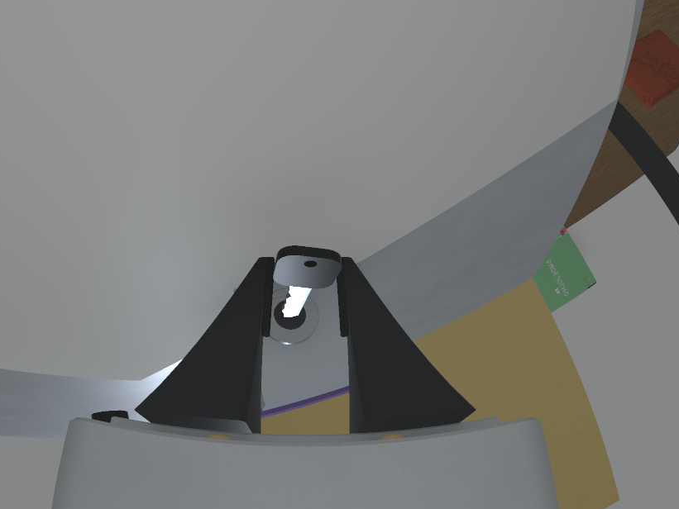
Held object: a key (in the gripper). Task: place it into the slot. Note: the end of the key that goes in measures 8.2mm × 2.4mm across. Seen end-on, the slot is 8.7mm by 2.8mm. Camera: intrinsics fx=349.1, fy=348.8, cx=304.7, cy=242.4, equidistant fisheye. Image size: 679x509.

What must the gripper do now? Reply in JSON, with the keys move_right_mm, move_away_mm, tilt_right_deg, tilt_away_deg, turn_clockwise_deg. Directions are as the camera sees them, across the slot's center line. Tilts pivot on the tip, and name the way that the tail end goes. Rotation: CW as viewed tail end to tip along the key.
{"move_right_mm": 1.1, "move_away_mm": 3.4, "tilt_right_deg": -2, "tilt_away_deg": -1, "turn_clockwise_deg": -19}
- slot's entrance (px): [289, 314]
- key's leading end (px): [287, 314]
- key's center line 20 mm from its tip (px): [295, 294]
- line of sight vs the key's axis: 23°
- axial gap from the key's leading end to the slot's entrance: 7.2 mm
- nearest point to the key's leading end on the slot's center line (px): [292, 308]
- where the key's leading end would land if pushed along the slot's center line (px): [285, 320]
